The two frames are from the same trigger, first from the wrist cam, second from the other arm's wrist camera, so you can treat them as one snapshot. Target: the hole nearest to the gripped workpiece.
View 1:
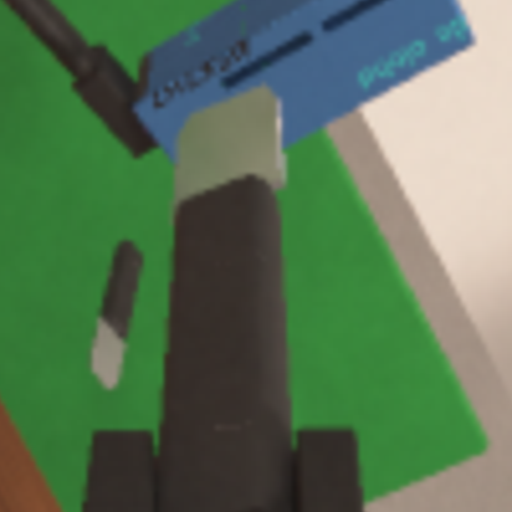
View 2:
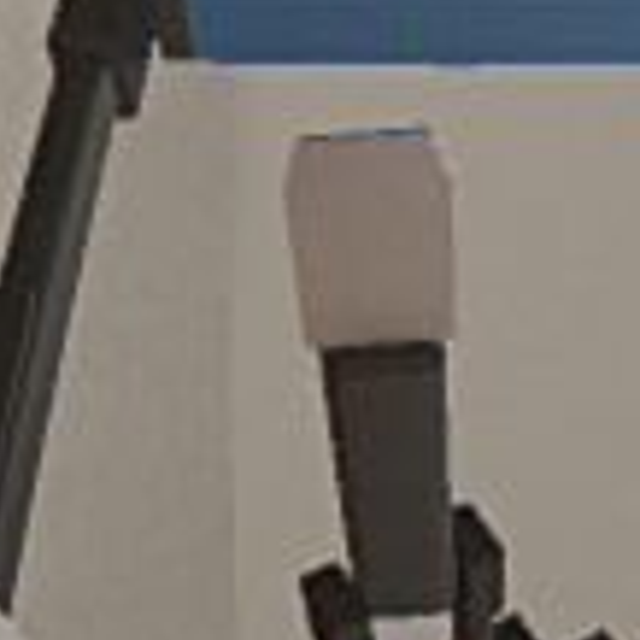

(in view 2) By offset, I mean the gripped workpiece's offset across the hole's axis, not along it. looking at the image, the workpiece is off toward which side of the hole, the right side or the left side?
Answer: the left side
